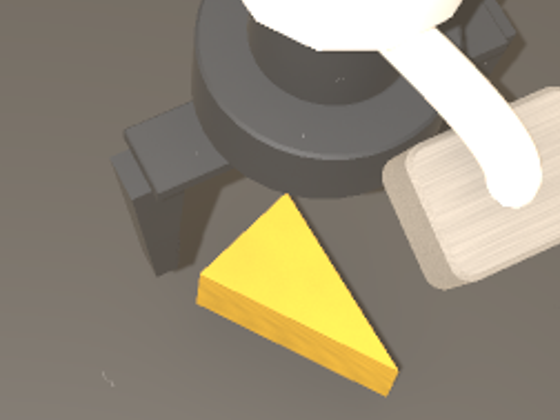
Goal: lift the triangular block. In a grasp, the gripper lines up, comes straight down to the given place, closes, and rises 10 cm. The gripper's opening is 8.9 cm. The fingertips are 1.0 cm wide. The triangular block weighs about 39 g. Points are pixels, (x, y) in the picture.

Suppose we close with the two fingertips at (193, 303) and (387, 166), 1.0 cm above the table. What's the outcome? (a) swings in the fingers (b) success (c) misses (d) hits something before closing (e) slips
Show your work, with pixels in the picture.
Way in: clear.
The fingers overlap it by 1.7 cm from their tips.
Width at the pads: 4.2 cm
Once gripped, the pads press on it about 5° from head-on.
Weight: about 39 g
Center of mass: (290, 293), 2.0 cm horizontally from the middle of where it's gripped
The pads can hold that.
Answer: b
